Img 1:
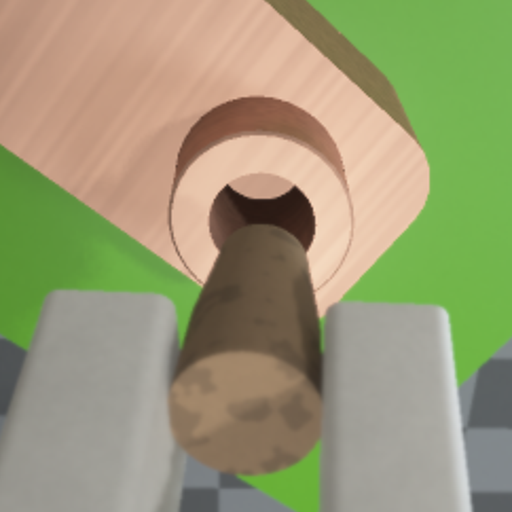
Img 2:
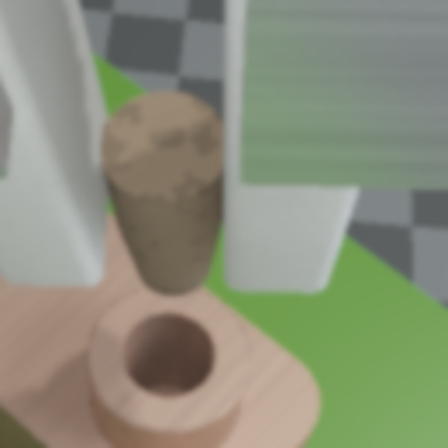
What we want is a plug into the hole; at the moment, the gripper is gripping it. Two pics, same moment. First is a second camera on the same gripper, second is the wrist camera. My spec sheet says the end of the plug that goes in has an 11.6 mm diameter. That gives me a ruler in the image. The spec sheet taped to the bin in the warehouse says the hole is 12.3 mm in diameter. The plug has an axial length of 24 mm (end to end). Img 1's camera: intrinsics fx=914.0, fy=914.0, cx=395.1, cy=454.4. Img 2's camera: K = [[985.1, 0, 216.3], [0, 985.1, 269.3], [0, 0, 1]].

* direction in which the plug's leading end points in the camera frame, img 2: [0.00, 0.45, 0.89]
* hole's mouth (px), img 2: (169, 354)

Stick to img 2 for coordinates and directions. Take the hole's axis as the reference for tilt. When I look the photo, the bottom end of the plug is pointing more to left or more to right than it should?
right
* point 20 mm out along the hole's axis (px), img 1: (264, 304)
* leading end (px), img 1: (263, 265)
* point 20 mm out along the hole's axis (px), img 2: (173, 276)

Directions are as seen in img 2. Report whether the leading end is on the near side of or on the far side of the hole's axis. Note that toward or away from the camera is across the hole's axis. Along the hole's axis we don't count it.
far side

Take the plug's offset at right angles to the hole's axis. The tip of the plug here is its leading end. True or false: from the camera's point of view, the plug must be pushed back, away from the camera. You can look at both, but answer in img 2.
False
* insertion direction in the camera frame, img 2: [-0.07, 0.51, 0.86]
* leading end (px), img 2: (174, 262)
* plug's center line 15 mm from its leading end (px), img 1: (253, 350)
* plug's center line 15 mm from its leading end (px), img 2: (168, 196)
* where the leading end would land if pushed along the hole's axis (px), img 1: (261, 198)
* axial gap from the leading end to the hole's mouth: 17.9 mm
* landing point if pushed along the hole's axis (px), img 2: (169, 332)

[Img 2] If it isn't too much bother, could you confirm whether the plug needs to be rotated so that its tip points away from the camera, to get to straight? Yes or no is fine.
No

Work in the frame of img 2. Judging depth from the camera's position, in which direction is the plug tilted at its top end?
Toward the camera's position
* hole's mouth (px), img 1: (262, 225)

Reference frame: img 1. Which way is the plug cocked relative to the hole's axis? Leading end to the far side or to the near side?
near side

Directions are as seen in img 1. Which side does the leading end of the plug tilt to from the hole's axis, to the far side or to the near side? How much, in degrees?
4 degrees to the near side
